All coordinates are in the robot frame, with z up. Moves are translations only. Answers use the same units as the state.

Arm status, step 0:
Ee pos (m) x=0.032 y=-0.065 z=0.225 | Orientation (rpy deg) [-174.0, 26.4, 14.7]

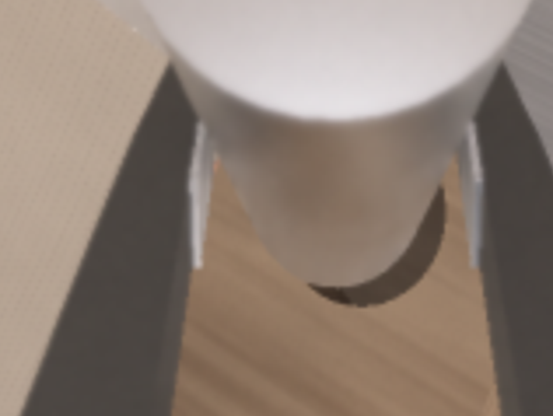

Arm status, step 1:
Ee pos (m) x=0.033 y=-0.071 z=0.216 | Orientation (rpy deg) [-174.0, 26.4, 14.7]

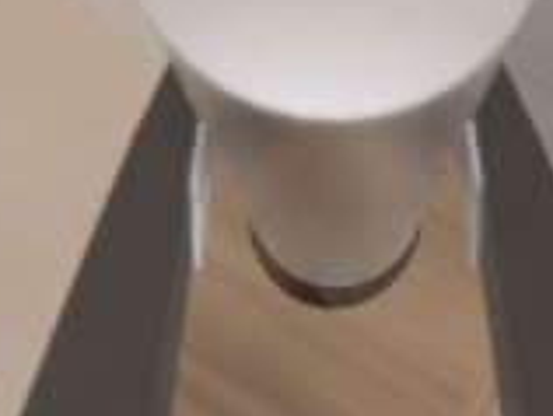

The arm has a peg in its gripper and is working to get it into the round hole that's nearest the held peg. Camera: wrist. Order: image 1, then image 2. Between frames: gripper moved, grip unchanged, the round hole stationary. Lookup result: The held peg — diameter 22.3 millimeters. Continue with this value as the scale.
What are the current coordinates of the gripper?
x=0.033 y=-0.071 z=0.216
